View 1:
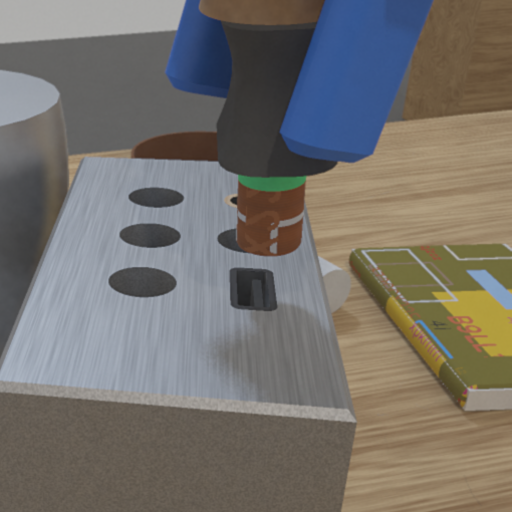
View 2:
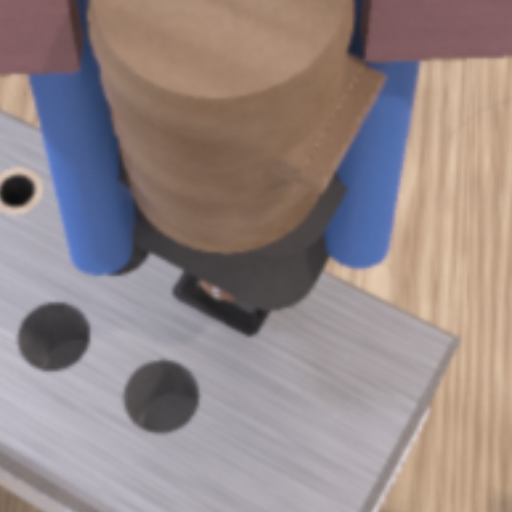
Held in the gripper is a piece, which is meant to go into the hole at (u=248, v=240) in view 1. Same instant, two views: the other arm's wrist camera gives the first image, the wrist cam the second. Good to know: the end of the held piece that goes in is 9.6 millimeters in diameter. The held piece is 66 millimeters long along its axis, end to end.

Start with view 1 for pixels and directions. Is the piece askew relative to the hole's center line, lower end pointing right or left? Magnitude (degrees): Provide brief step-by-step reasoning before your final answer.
Lower end at [268, 242]
30 mm back along its center line: [278, 45]
If it were straight, that would be at [290, 41]
The difference has a component of 11.6 px left
At about 7.64 px/mm, that's 11.6 / 7.64 = 1.5 mm
Its top leans asin(1.5 / 30) = 3° that way, so its lower end points right
So: Right, 3 degrees

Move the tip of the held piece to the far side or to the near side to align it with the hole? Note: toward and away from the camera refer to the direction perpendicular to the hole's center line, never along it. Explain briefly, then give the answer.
View 1: lower end at [268, 242], hole at [248, 240]
View 2: lower end at [231, 268], hole at [116, 242]
Let g be the gap along the axis, d the offset away from view 1's camera, and s the offset to the right in view 1
s ≈ 3.1 mm
In view 1 it looks 0.0 mm out along the axis: 0.92 g + 0.4 d = 0.0
In view 2 it looks 13.8 mm across the axis (right is positive): -0.58 d + 0.81 s = 13.8
Solving: g = 8.5 mm, d = -19.5 mm
So: Far side

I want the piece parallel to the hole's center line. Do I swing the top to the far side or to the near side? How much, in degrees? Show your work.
If it were straight, the piece would be seen about 66° from end-on
It's seen about 62° from end-on
Its top leans 66 - 62 = 4° to the near side, so its lower end points to the far side
So: Far side, 4 degrees
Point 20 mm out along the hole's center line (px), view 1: [259, 129]
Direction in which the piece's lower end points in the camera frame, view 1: [0.09, 0.86, 0.51]
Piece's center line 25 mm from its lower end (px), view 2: [228, 197]
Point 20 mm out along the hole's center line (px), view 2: [93, 178]
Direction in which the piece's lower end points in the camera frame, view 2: [0.05, 0.28, 0.96]
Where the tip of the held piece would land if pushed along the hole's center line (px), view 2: [233, 292]
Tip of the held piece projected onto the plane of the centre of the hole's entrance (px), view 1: [263, 291]

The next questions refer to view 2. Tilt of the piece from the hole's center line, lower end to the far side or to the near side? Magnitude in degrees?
Far side, 5 degrees

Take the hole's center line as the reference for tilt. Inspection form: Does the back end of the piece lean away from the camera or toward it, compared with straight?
The back end leans 5° toward the camera.
